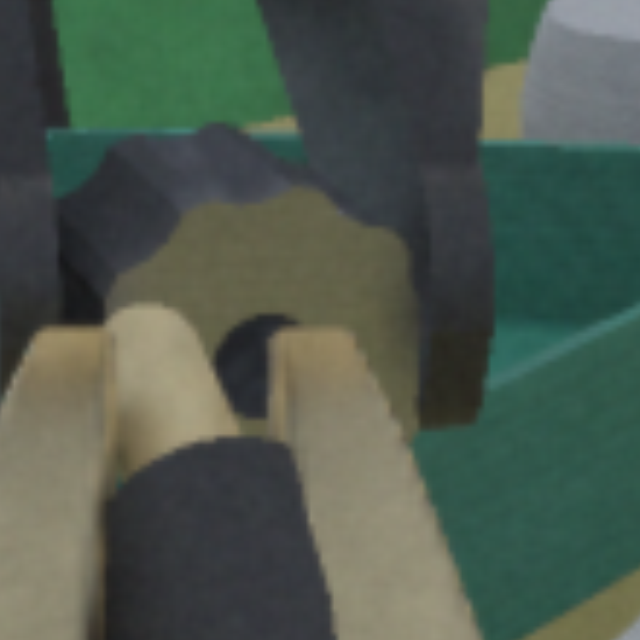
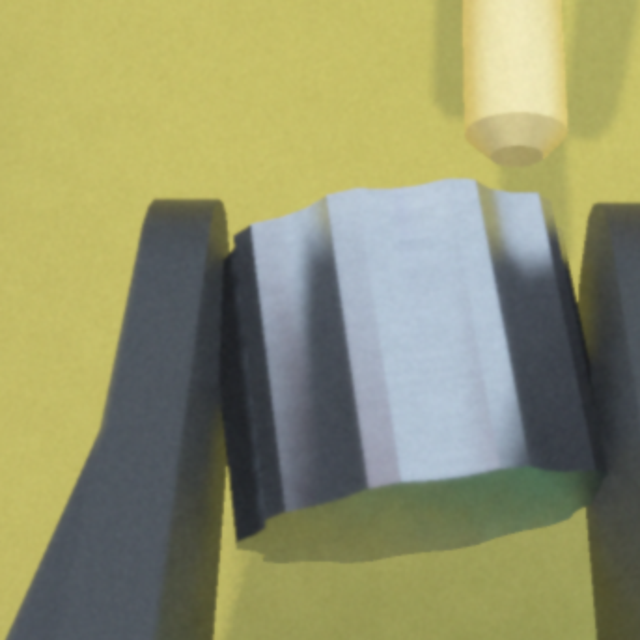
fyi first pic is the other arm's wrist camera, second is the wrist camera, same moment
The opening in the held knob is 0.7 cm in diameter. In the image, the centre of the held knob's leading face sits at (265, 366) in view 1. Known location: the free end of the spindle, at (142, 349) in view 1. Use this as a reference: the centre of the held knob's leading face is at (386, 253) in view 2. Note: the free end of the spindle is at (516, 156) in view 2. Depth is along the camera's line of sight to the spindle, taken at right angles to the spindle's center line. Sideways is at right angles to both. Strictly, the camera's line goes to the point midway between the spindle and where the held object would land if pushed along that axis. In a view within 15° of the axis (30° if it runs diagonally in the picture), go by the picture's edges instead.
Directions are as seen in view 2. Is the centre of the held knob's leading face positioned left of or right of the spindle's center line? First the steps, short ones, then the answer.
Leading end at (386, 253), spindle at (516, 156)
Gap along the axis ≈ 5.5 mm
Pushed straight on, it lands at (386, 175)
Its miss has a component of 130.5 px left
Scale that way ≈ 15.23 px/mm
Offset = 130.5 / 15.23 = 8.6 mm
Answer: left

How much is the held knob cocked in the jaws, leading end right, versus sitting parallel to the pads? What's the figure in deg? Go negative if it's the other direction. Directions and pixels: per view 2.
-9

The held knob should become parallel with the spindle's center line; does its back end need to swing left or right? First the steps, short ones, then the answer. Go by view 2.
Leading end at (386, 253)
10 mm back along its center line: (409, 402)
If it were straight, that would be at (385, 404)
The difference has a component of 24.8 px right
At about 16.03 px/mm, that's 24.8 / 16.03 = 1.5 mm
Its back end leans asin(1.5 / 10) = 9° that way, so its leading end points left
Answer: left

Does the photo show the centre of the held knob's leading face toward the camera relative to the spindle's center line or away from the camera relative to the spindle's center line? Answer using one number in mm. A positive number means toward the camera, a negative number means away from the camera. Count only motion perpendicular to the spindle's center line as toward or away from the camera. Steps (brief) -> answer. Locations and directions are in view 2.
View 2: leading end at (386, 253), spindle at (516, 156)
View 1: leading end at (265, 366), spindle at (142, 349)
Let g be the gap along the axis, d the offset away from view 2's camera, and s the offset to the right in view 2
s ≈ -8.6 mm
In view 2 it looks 6.0 mm out along the axis: 0.91 g + 0.4 d + 0.02 s = 6.0
In view 1 it looks -3.8 mm out along the axis: 0.34 g - 0.87 d + 0.36 s = -3.8
Solving: g = 5.5 mm, d = 3.0 mm
Answer: -3.0
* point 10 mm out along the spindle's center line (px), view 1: (123, 300)
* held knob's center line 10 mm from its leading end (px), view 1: (217, 319)
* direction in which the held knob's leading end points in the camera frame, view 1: [0.29, 0.32, -0.90]
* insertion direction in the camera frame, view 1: [0.14, 0.33, -0.93]
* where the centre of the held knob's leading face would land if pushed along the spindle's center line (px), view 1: (279, 395)

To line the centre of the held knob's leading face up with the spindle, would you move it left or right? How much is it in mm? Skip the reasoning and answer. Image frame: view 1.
6.5 mm left

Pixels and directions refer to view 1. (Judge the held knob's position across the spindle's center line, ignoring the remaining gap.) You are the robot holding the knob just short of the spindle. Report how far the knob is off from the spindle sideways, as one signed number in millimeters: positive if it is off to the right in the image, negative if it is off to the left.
+6.5 mm

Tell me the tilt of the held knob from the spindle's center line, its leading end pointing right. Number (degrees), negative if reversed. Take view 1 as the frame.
8

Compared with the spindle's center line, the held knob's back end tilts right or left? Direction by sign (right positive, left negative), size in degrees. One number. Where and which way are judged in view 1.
-8
